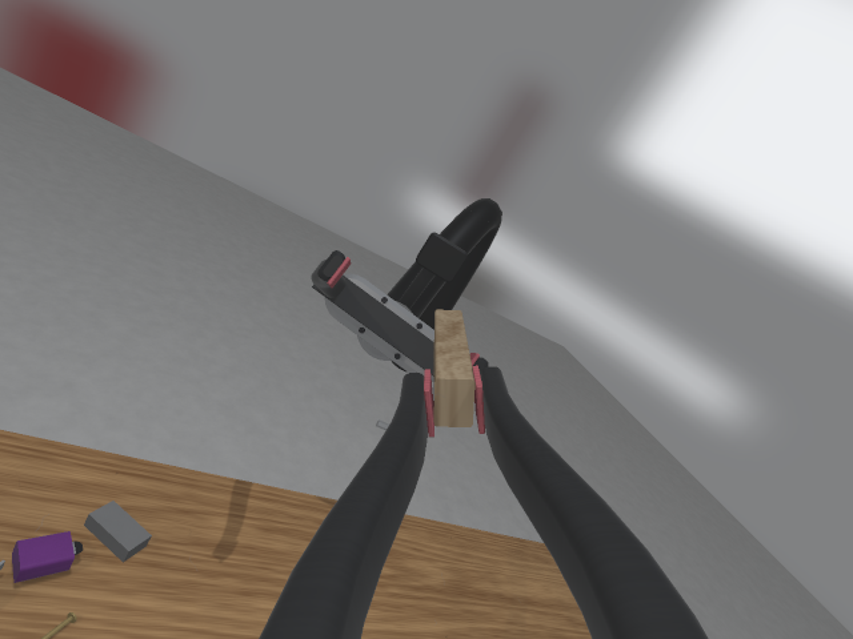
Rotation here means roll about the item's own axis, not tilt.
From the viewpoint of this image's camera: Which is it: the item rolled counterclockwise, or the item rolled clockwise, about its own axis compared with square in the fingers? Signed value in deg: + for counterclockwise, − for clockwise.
-6

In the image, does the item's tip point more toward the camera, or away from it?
away

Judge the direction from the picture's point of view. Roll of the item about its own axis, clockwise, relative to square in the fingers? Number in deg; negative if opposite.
6
